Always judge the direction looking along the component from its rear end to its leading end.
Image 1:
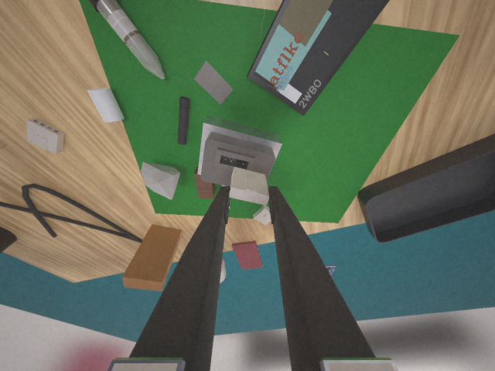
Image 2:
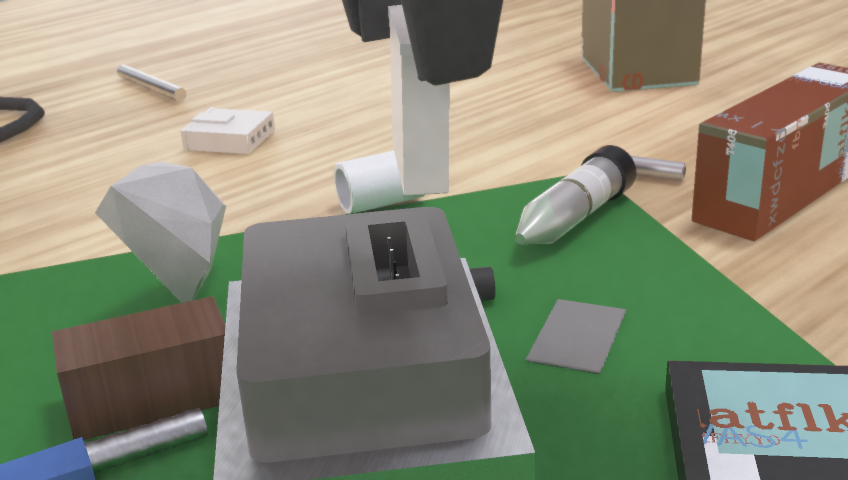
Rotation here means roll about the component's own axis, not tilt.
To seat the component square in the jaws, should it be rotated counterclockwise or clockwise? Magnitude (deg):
counterclockwise, 16.7°
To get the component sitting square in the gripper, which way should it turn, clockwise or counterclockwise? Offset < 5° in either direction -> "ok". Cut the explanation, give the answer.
counterclockwise
